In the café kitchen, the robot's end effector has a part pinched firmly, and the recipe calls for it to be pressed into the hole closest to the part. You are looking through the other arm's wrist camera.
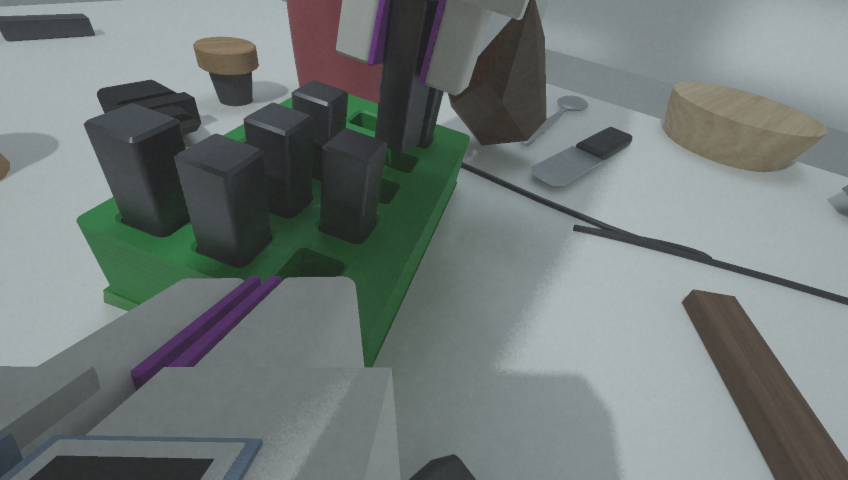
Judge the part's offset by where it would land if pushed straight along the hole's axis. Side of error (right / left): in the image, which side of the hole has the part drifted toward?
Left
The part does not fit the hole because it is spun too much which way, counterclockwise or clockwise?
clockwise
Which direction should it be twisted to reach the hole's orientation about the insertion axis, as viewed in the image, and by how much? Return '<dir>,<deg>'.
counterclockwise,14
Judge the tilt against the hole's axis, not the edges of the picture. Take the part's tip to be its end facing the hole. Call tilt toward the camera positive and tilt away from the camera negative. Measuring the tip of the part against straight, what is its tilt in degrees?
+3°
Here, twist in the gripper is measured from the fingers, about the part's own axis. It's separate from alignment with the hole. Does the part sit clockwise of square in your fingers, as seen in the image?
Yes
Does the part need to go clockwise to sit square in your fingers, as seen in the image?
No
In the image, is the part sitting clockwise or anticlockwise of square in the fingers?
clockwise
